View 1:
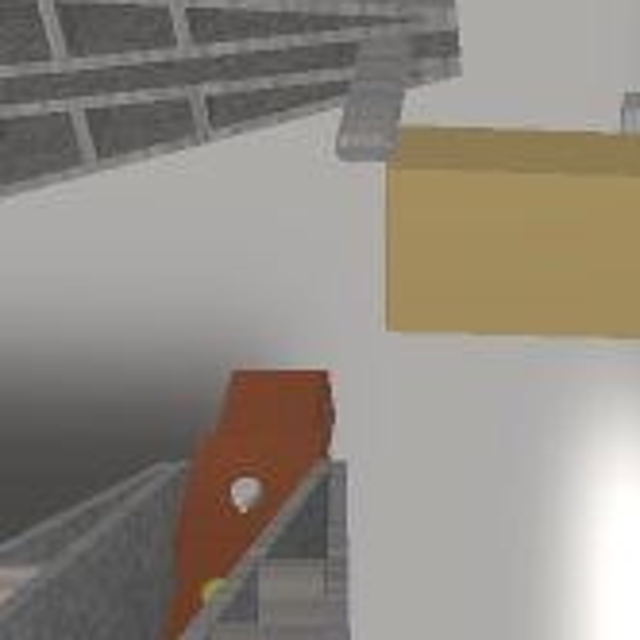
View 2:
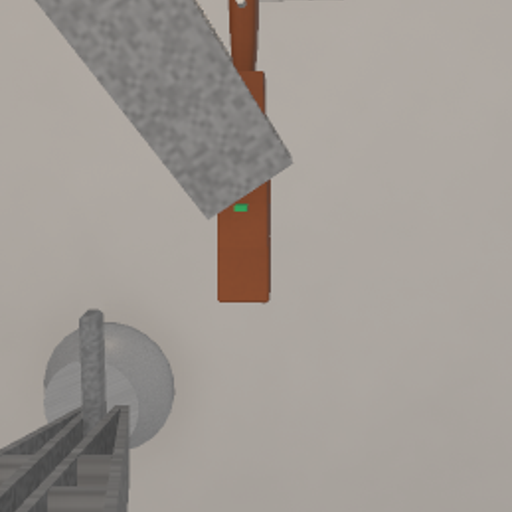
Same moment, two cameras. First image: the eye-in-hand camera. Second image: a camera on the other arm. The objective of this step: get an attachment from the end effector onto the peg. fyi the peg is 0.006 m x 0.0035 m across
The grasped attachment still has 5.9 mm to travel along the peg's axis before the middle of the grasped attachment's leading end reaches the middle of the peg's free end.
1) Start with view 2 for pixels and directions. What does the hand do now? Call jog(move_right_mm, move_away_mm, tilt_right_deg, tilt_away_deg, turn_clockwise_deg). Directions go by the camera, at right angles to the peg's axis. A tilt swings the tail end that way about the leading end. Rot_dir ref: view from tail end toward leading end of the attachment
jog(-25.6, 15.4, 0, 0, -1)
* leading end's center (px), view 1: (284, 393)
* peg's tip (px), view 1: (363, 153)
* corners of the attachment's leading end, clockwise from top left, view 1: (231, 367), (328, 367), (336, 418), (241, 419)
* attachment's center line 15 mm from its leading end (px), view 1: (256, 508)
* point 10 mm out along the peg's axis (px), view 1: (348, 216)
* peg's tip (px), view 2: (91, 312)
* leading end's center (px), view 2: (245, 294)
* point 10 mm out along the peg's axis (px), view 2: (89, 256)
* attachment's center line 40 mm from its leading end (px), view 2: (244, 38)
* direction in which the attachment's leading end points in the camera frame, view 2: [0.00, 0.99, 0.12]
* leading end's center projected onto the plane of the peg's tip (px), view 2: (245, 330)
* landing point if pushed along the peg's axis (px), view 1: (294, 353)
